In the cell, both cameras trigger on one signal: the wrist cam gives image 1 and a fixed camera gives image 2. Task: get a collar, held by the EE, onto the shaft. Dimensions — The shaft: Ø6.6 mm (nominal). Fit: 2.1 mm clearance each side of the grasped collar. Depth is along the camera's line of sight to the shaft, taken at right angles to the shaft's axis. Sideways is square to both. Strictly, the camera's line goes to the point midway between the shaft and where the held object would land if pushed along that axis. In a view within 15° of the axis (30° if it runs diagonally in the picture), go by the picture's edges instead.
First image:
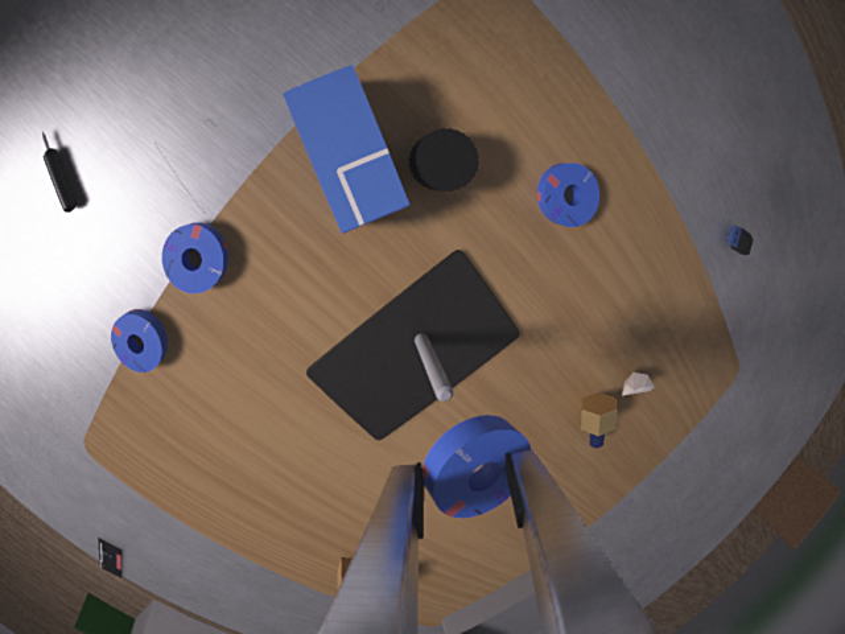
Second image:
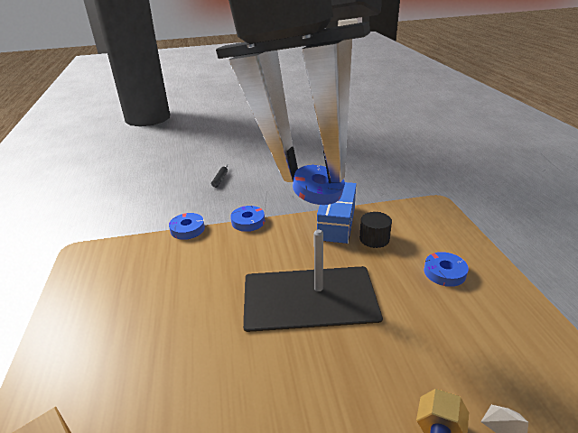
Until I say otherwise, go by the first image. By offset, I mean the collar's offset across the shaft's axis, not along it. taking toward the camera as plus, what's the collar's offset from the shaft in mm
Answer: -2 mm
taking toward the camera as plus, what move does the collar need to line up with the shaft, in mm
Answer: +2 mm
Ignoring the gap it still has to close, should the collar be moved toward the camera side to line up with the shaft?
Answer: Yes
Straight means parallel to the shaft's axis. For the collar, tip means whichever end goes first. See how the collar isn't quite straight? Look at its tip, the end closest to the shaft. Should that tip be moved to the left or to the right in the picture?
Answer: Right
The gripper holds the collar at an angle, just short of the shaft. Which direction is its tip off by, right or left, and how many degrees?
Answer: Left, 12 degrees
